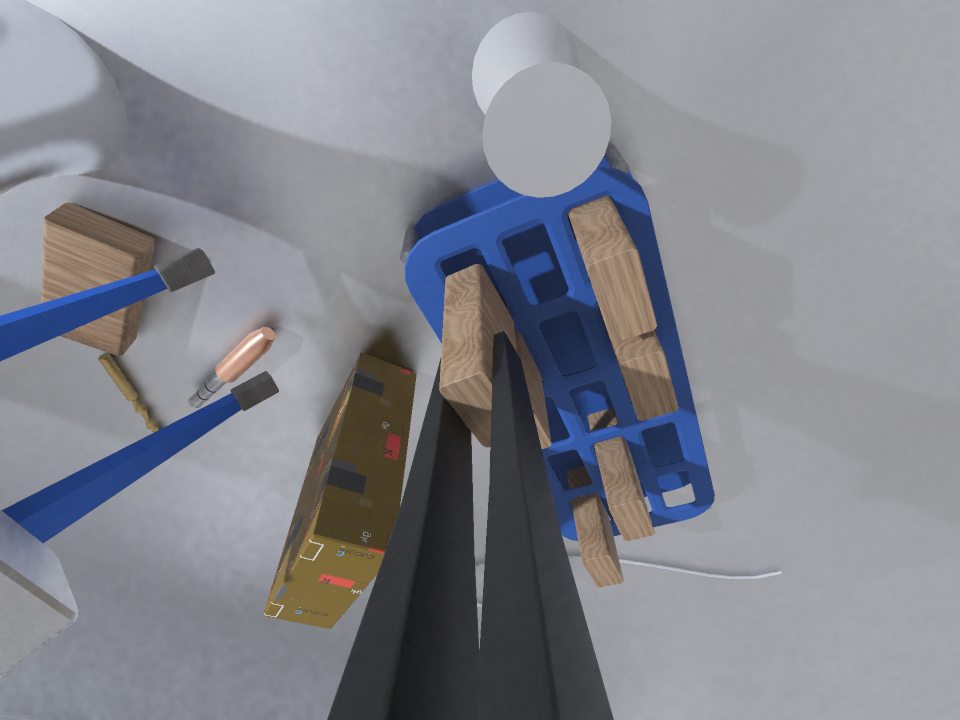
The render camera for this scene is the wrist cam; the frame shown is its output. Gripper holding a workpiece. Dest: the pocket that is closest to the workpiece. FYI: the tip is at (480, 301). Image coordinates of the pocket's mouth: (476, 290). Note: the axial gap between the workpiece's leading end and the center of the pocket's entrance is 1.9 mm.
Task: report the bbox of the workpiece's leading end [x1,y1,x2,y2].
[443, 261, 515, 336]

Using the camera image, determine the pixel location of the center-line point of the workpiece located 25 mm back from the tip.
(482, 345)

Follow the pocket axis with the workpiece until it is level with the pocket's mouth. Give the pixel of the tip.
(480, 298)

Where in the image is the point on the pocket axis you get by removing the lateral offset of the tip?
(476, 293)

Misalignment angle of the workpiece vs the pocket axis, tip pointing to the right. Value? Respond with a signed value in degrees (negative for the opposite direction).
0

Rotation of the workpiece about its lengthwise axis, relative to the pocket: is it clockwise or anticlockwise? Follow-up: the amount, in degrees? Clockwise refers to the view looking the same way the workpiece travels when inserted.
2° anticlockwise

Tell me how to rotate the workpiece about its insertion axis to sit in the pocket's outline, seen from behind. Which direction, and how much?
Clockwise, 2 degrees

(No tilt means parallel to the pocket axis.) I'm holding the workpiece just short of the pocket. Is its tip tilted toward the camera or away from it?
Toward the camera.

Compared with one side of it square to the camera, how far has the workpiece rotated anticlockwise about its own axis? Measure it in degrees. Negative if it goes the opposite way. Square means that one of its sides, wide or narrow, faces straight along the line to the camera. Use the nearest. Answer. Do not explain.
+24

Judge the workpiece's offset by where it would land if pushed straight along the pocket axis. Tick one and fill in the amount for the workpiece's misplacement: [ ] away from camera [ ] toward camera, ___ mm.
Away from camera, 3.5 mm

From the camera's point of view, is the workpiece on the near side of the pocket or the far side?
The far side.
